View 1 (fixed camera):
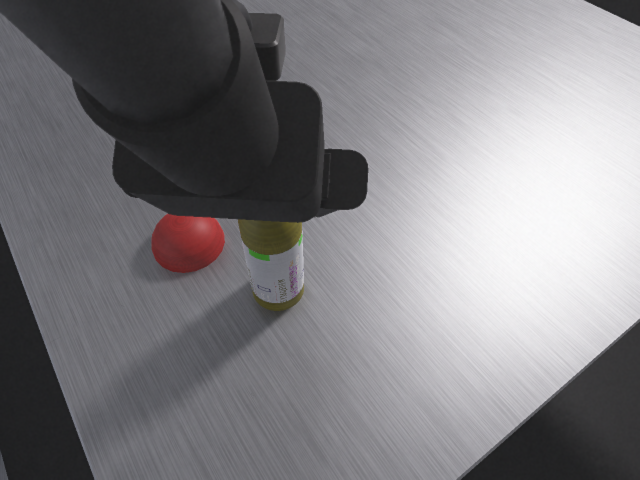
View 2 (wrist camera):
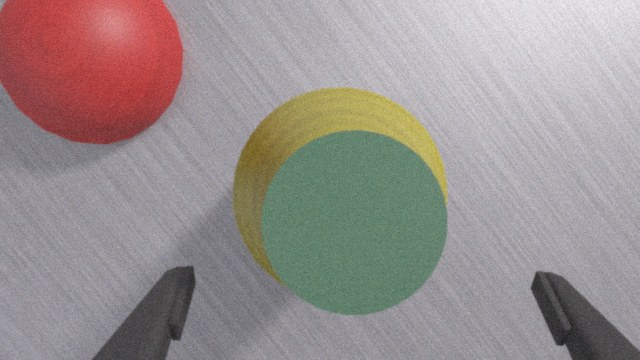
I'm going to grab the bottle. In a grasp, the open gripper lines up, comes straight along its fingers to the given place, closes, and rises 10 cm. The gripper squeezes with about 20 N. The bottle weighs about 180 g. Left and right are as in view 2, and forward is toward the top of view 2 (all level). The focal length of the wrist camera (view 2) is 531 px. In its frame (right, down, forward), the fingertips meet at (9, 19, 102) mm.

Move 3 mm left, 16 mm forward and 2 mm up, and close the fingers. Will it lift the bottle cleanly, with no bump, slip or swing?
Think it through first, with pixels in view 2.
Open fingertips: (174, 189) and (523, 195)
Their height above the table: 132 mm
Way in: clear.
The fingers overlap it by 24 mm from their tips.
Width at the pads: 27 mm
Once gripped, the pads press on it head-on.
Weight: about 180 g
Center of mass: (333, 183)
The pads can hold that.
Answer: Yes.
